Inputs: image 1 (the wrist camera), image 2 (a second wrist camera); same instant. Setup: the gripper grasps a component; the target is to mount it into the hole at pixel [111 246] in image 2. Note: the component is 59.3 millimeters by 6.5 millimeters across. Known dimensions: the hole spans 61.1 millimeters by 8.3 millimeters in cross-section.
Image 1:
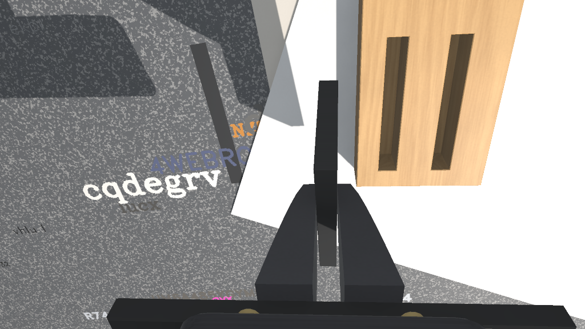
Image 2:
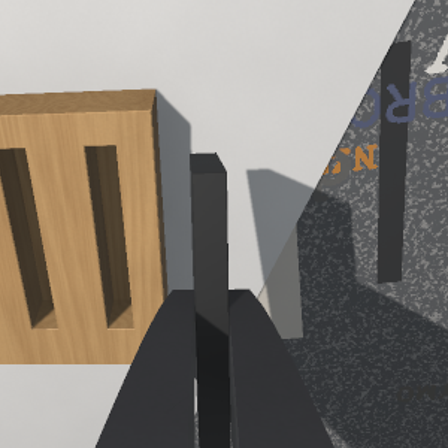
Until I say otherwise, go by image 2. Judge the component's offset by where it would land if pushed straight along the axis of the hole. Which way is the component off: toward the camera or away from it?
Toward the camera, 8.2 mm.

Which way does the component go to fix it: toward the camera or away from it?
Away from the camera, 8.2 mm.

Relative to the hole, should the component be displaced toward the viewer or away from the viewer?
Away from the viewer

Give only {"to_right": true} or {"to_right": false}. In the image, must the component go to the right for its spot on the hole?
{"to_right": false}

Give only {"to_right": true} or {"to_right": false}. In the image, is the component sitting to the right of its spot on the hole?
{"to_right": true}

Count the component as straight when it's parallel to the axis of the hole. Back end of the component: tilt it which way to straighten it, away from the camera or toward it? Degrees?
Away from the camera, 18°
